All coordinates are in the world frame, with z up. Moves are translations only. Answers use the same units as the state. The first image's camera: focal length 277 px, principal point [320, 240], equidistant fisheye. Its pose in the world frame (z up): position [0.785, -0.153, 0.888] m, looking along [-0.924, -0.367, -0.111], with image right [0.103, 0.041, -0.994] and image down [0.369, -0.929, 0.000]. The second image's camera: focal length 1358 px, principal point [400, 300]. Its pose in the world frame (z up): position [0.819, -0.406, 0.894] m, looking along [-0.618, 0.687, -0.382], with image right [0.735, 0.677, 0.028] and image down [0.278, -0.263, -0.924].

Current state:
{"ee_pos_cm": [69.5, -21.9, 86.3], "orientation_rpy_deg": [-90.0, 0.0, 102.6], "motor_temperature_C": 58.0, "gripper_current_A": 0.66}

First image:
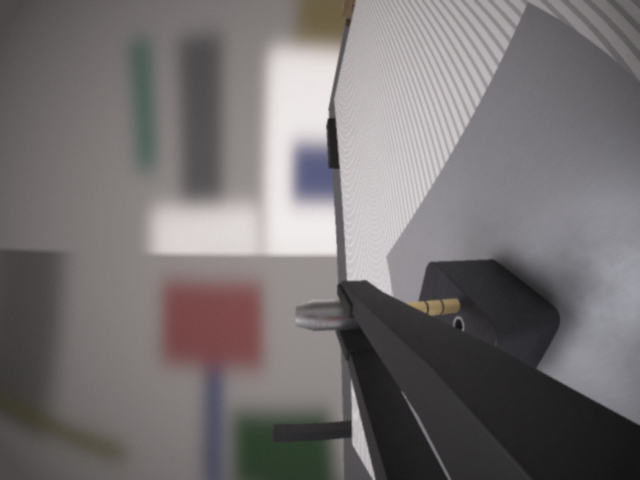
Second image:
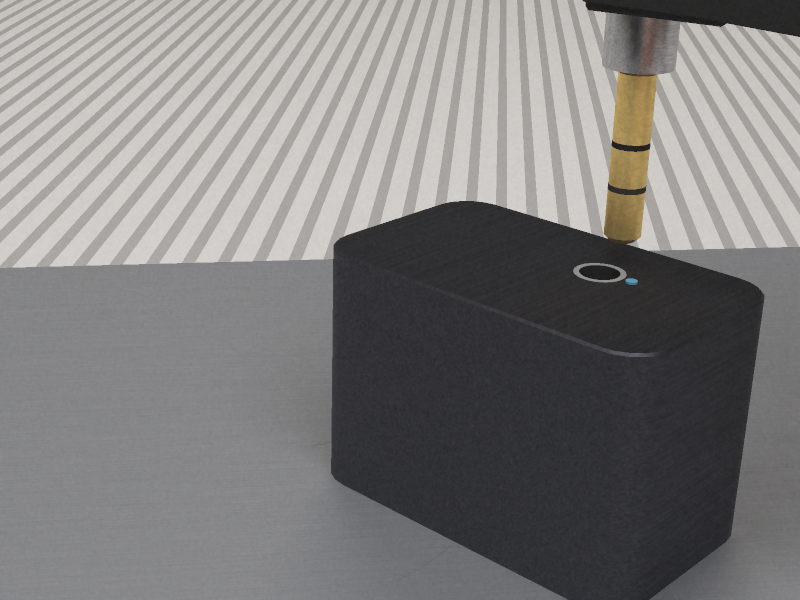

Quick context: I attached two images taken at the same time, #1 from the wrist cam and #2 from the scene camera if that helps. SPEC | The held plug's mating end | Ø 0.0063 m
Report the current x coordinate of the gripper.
69.5
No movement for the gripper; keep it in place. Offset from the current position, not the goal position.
[0.0, 0.0, 0.0]
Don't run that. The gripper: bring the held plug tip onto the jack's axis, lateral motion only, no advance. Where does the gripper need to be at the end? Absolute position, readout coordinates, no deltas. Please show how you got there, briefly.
Now at [69.5, -21.9, 86.3]
Move by [0.3, -1.0, 0.0]
x: 69.5 + 0.3 = 69.8
y: -21.9 - 1.0 = -22.9
z: 86.3 + 0.0 = 86.3
Answer: [69.8, -22.9, 86.3]
